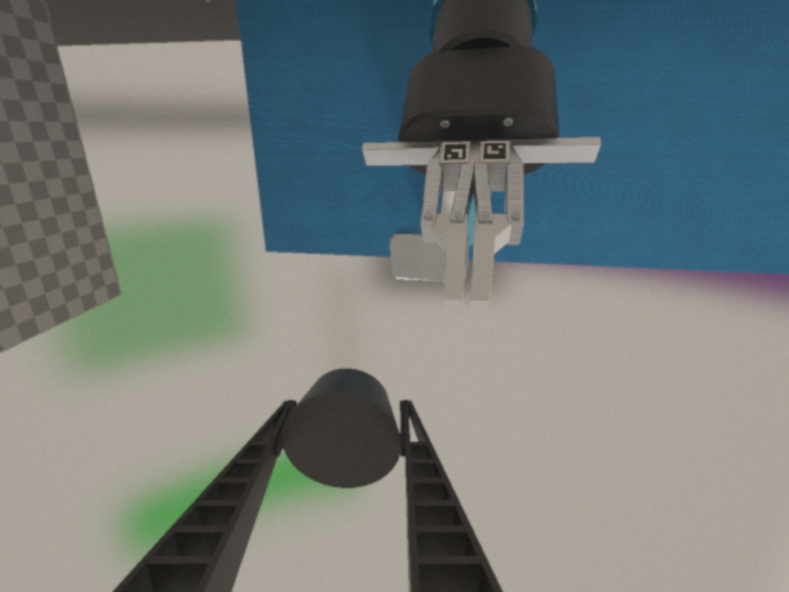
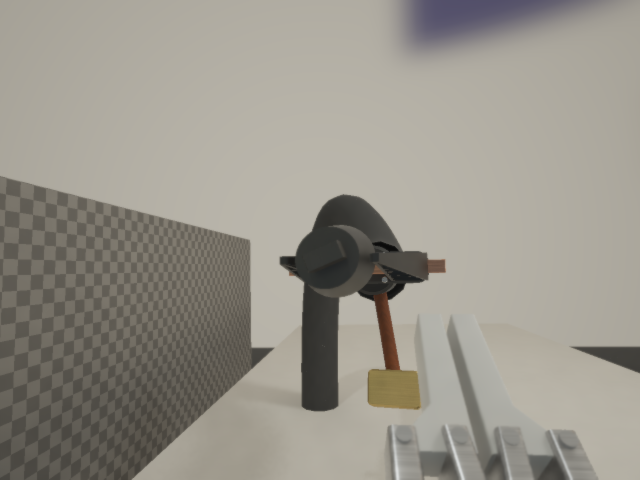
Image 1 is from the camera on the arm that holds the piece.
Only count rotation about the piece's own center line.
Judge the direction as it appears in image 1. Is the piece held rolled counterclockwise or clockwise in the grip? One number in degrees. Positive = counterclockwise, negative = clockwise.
-21
